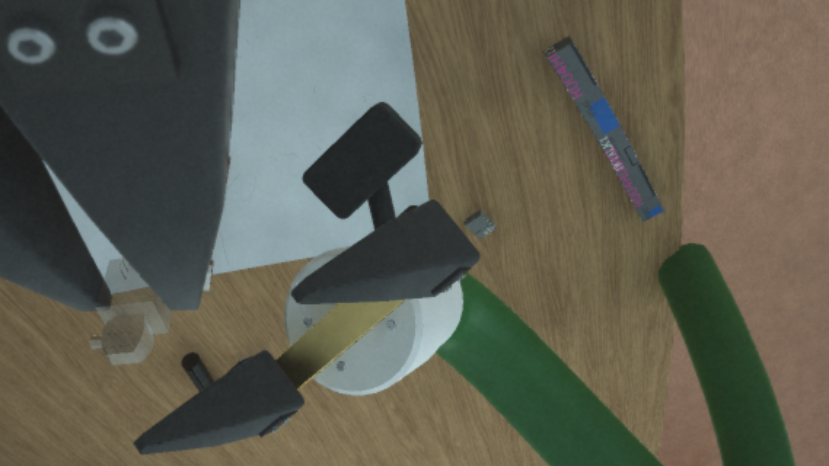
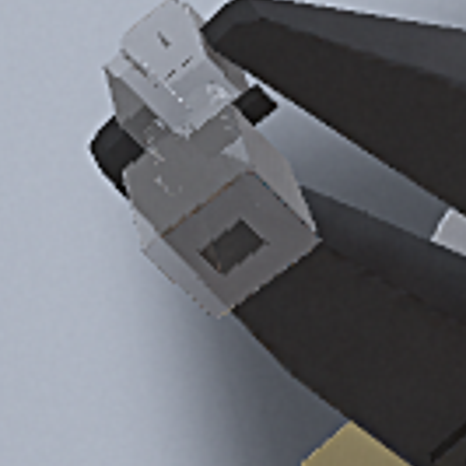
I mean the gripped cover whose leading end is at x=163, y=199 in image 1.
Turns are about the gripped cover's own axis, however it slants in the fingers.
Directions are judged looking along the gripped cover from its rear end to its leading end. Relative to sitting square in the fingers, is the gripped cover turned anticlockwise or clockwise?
anticlockwise

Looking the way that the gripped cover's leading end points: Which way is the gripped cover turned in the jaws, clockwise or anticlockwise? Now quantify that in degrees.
8 deg anticlockwise

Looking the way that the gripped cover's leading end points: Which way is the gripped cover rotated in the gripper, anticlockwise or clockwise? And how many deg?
8 deg anticlockwise

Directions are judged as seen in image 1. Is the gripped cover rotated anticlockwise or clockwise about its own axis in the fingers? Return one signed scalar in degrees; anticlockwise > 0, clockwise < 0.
8
